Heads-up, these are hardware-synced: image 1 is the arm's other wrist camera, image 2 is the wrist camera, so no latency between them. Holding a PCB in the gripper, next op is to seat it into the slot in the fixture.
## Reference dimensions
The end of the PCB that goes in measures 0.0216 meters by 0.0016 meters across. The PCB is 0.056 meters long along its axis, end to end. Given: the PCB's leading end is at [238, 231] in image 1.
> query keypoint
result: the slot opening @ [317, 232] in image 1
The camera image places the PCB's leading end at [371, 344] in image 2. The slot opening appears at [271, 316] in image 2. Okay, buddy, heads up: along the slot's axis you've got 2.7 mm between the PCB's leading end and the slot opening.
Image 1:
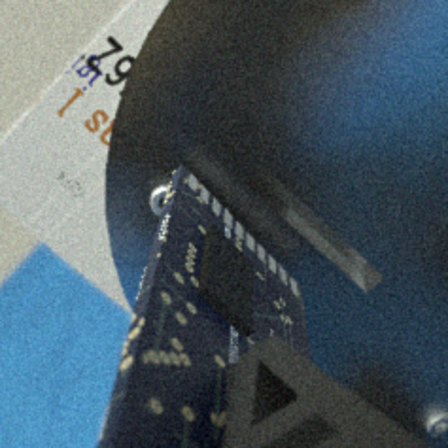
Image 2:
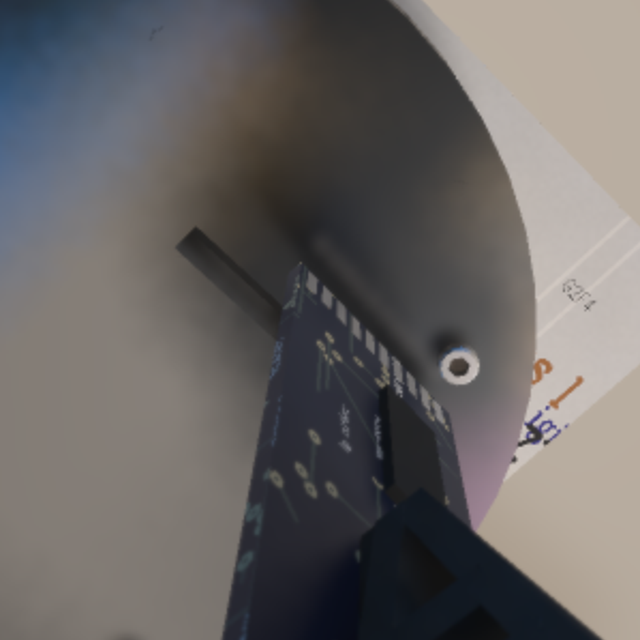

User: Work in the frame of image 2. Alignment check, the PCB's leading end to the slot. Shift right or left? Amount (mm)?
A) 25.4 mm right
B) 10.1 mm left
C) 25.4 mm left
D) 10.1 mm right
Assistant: B
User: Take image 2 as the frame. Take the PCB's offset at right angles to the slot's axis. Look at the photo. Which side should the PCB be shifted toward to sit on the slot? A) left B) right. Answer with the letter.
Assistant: A
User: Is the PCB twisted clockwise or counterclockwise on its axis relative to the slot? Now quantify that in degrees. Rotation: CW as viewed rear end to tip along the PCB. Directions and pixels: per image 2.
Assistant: clockwise, 4°
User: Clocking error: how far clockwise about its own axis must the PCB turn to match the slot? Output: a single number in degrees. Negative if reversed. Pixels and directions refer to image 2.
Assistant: -4
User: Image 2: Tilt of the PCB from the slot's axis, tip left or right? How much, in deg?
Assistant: left, 3°
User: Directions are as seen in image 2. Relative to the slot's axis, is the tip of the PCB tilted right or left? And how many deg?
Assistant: left, 3°
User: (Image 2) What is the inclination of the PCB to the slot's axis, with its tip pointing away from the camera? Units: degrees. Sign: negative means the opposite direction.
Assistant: -2
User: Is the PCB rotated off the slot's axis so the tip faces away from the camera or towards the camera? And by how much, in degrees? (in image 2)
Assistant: towards, 2°
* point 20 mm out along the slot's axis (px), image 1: [343, 322]
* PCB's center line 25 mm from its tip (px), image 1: [236, 348]
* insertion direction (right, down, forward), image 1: [-0.05, -0.25, 0.97]
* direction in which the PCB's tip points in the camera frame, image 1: [-0.01, -0.21, 0.98]
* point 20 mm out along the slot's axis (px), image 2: [237, 420]
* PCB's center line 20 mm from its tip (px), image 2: [377, 470]
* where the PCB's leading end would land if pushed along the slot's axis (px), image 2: [371, 333]
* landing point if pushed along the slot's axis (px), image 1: [238, 221]
